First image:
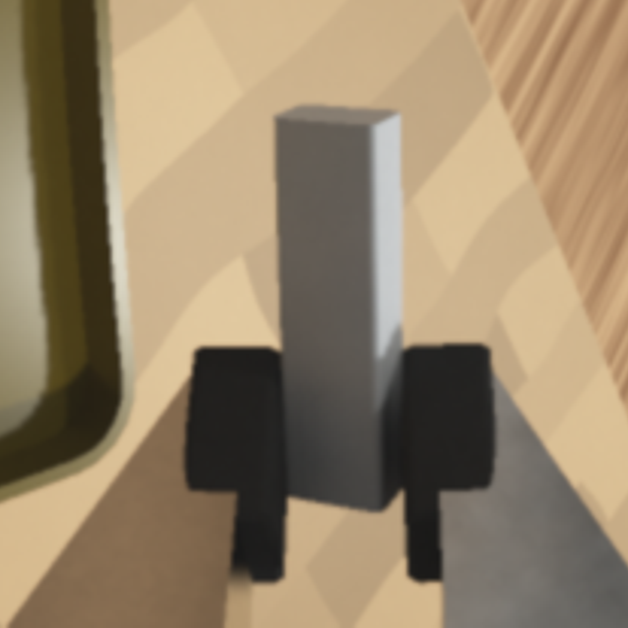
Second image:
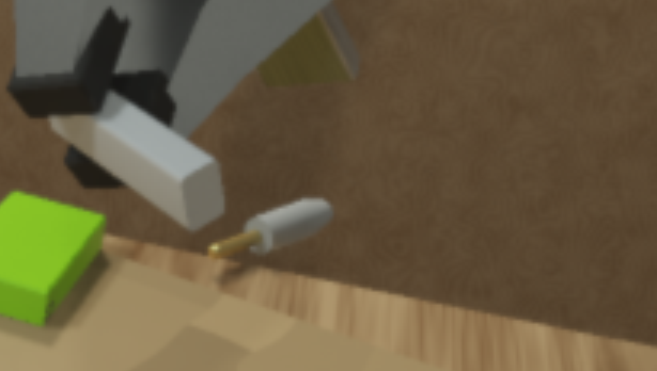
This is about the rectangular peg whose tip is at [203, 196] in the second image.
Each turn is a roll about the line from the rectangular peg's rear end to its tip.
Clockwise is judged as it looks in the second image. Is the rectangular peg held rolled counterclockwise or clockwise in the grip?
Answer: clockwise
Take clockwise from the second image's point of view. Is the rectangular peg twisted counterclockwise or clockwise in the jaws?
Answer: clockwise
